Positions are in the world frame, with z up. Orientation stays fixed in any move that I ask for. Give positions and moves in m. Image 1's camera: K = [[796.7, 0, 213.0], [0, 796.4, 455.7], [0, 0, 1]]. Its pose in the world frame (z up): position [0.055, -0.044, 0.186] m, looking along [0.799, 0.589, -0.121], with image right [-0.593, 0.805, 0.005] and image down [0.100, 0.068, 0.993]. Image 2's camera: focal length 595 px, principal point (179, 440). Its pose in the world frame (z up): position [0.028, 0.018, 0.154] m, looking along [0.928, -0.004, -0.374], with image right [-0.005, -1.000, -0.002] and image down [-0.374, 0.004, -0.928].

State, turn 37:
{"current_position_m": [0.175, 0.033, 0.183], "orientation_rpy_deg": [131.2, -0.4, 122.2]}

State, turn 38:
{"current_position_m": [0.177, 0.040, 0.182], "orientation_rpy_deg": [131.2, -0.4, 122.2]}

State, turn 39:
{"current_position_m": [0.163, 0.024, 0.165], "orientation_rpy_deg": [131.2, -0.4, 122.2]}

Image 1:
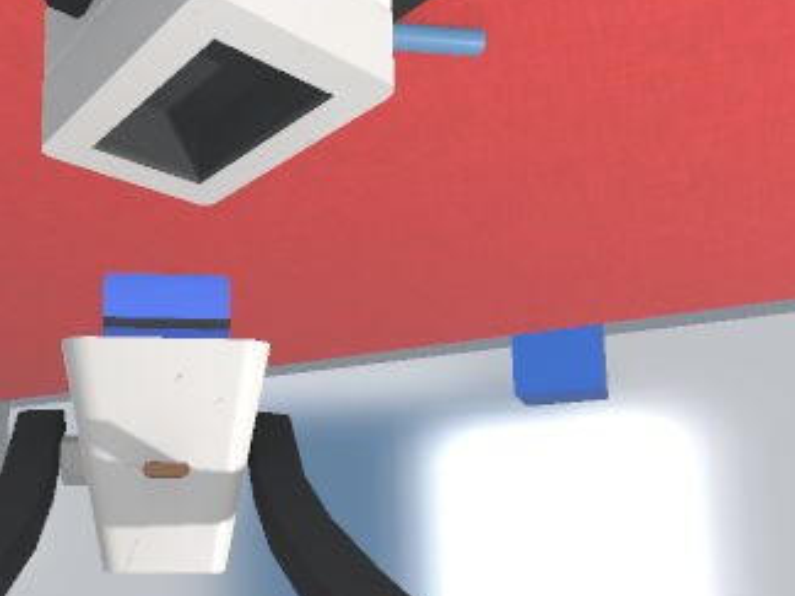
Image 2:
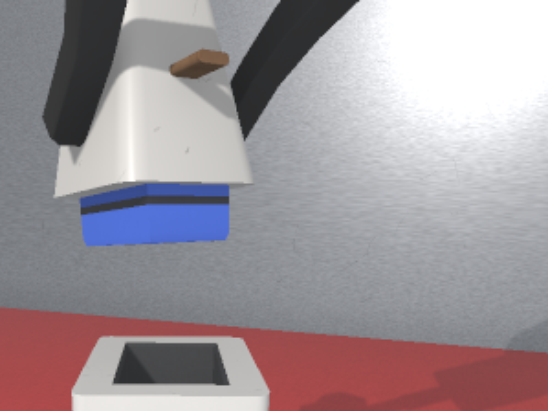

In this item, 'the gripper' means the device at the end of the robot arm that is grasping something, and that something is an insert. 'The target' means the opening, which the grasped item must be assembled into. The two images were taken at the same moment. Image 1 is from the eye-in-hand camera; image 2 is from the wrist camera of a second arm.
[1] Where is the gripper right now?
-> [0.163, 0.024, 0.165]
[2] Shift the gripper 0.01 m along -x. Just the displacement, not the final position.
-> [-0.010, 0.000, 0.000]
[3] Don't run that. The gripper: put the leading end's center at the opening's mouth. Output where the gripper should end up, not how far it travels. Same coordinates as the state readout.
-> [0.147, 0.020, 0.144]
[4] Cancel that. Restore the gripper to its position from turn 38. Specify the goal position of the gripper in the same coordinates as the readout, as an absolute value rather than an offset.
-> [0.177, 0.040, 0.182]
